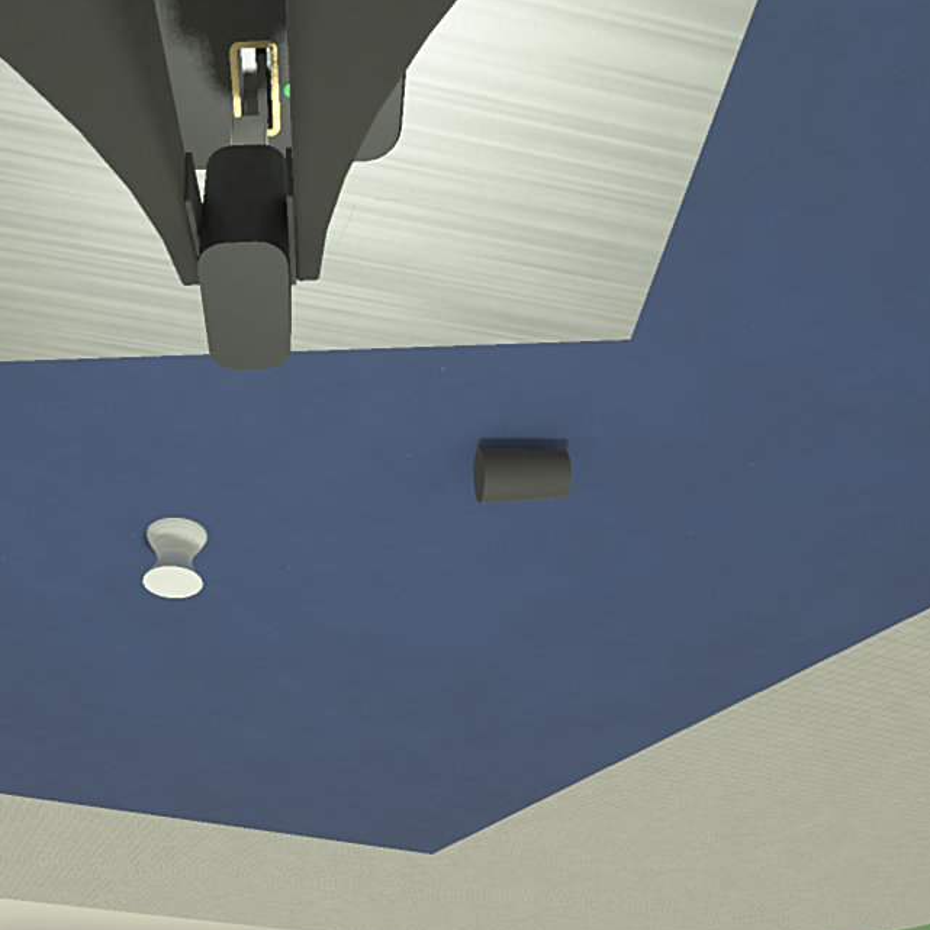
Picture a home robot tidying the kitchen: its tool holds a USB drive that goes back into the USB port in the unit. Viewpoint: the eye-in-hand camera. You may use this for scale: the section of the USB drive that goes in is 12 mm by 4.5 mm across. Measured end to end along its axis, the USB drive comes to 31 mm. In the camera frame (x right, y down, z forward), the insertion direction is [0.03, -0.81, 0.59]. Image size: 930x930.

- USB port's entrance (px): (255, 90)
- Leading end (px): (252, 157)
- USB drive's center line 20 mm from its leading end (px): (248, 250)
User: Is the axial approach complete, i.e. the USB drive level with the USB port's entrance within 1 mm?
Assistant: No
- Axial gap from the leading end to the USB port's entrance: 17.2 mm
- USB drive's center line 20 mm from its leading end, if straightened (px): (249, 250)
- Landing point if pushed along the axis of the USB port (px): (254, 90)
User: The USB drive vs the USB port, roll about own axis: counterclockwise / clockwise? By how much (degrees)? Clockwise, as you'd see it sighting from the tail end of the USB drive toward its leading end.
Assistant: 0°
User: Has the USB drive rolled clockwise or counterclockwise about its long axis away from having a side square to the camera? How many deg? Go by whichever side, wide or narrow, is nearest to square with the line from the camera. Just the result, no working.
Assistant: 6° counterclockwise
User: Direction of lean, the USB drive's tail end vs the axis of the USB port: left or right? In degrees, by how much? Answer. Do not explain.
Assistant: 0°
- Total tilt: 0°
